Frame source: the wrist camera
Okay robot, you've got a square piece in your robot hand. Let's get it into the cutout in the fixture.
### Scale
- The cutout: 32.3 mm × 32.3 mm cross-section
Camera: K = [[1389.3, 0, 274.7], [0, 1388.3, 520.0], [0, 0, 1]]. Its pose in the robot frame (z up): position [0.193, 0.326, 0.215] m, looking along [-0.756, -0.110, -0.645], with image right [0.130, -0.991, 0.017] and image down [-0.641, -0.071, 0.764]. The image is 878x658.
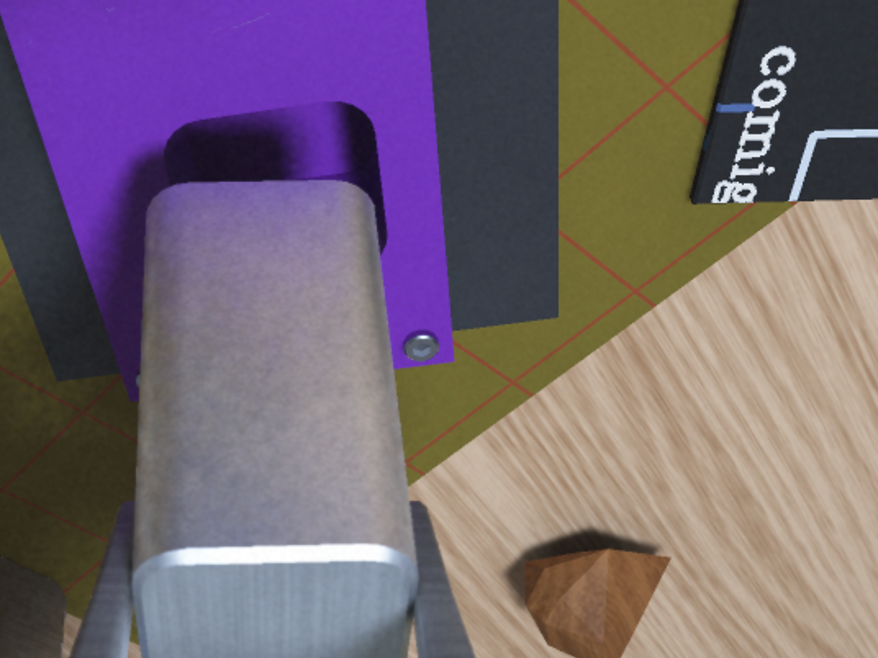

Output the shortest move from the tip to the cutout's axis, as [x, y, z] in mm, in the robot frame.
[-4.5, -3.6, 0.0]
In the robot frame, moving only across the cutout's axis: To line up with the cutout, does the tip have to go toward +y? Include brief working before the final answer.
Move to the right ≈ 2.9 mm, along [0.15, -0.99, 0.00]
Move further from the camera ≈ 4.9 mm, along [-0.99, -0.15, 0.00]
y: 2.9 × -0.99 + 4.9 × -0.15 = -3.6 mm
Final answer: no
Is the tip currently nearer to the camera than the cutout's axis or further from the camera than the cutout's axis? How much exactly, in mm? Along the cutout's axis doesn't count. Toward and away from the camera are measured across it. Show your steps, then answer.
Tip at [261, 266], cutout at [278, 199]
Gap along the axis ≈ 22.0 mm
Pushed straight in, it lands at [259, 173]
Its miss has a component of 26.3 px nearer to the camera
Scale that way ≈ 5.34 px/mm
Offset = 26.3 / 5.34 = 4.9 mm
Final answer: nearer, 4.9 mm
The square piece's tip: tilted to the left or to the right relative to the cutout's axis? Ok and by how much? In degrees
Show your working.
Tip at [261, 266]
50 mm back along its center line: [271, 541]
If it were straight, that would be at [265, 534]
The difference has a component of 6.3 px to the right
At about 8.29 px/mm, that's 6.3 / 8.29 = 0.8 mm
Its tail end leans asin(0.8 / 50) = 1° that way, so its tip points to the left
Final answer: left, 1°
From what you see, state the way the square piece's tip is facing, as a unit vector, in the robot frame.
[0.03, 0.02, -1.00]
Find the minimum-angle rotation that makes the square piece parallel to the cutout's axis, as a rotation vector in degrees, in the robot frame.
[-1, 2, 0]
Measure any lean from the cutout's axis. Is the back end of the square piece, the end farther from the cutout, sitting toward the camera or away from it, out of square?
Away from it
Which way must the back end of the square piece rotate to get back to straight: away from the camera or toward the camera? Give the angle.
Toward the camera, 2°
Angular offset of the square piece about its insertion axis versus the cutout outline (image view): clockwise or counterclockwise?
clockwise
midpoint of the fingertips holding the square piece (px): [272, 514]
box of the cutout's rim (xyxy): [154, 94, 391, 291]
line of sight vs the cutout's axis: 37°
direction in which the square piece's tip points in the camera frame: [-0.03, -0.78, 0.62]
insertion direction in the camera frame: [-0.02, -0.76, 0.65]
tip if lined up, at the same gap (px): [281, 292]
